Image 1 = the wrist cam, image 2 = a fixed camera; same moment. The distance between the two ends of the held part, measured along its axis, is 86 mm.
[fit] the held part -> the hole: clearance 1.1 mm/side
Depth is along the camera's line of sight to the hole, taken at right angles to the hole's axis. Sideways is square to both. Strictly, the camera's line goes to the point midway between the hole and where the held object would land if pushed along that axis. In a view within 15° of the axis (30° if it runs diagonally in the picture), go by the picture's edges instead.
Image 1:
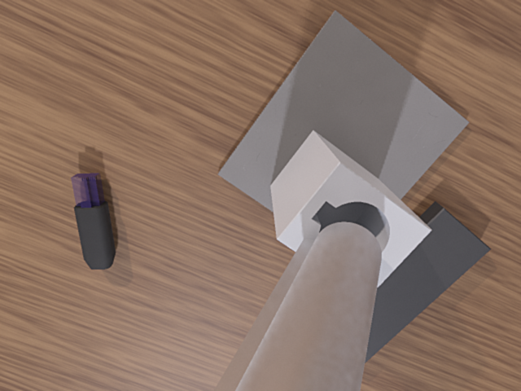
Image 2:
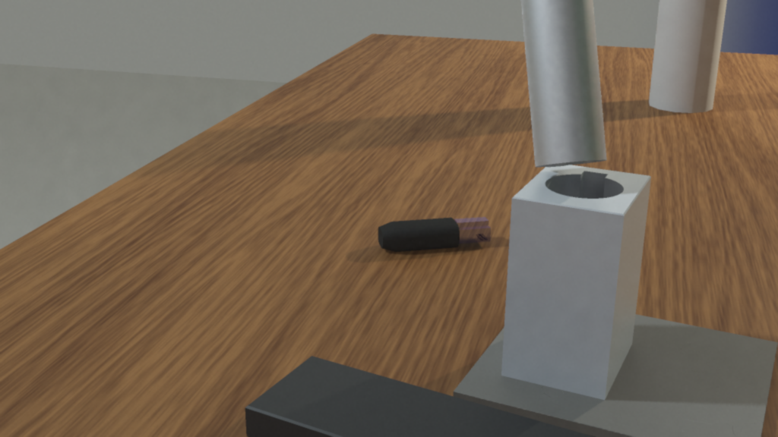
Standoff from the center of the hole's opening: 6 mm
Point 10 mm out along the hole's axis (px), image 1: x=361, y=248
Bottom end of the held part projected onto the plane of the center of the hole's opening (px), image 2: x=569, y=182
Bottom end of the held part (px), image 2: x=570, y=163
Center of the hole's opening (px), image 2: x=584, y=185
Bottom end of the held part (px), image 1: x=346, y=253
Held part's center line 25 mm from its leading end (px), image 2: x=564, y=85
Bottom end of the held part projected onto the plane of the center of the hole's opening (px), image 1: x=342, y=244
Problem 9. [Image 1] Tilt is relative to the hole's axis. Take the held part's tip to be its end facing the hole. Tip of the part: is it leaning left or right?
Right.
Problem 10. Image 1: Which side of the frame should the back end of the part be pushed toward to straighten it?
Right
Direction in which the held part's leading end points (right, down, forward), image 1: [0.35, -0.33, 0.88]
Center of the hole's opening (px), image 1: x=354, y=235
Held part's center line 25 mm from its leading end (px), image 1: x=332, y=294
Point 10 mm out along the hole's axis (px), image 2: x=586, y=155
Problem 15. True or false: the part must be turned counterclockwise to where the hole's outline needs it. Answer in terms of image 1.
False
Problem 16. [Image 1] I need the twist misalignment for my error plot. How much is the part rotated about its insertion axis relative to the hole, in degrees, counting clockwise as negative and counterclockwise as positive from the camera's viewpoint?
36°
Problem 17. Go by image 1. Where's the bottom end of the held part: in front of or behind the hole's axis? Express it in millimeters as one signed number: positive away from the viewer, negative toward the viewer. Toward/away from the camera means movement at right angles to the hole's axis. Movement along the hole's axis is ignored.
1
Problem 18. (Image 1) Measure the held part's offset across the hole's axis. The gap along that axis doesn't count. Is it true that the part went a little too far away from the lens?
Yes
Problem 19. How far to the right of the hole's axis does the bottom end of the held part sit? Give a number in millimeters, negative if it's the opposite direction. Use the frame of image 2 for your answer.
-5
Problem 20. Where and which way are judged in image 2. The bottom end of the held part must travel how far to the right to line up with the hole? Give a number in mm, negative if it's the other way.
5
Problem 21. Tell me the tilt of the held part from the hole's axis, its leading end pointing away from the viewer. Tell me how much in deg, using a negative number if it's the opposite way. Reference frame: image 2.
-19
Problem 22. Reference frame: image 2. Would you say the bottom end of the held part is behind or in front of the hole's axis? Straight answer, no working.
Behind
